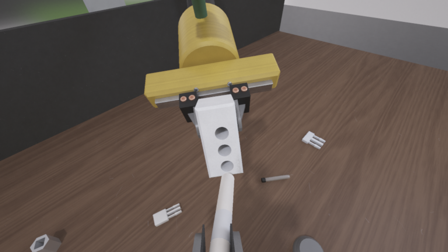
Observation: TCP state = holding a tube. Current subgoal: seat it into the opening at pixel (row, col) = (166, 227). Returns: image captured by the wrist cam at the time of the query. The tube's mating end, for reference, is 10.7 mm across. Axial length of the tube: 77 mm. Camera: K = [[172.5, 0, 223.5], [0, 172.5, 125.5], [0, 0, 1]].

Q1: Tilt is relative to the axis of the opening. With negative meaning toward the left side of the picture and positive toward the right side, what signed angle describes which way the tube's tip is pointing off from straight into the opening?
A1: +8°
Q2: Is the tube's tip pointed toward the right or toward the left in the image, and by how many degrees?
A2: Toward the right, 8°
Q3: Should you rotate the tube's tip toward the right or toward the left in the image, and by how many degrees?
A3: Toward the left, 8°
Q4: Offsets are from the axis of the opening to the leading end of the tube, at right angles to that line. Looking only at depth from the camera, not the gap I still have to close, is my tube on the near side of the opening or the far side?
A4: It's on the far side.
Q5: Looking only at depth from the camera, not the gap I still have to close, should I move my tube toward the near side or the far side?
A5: Toward the near side.
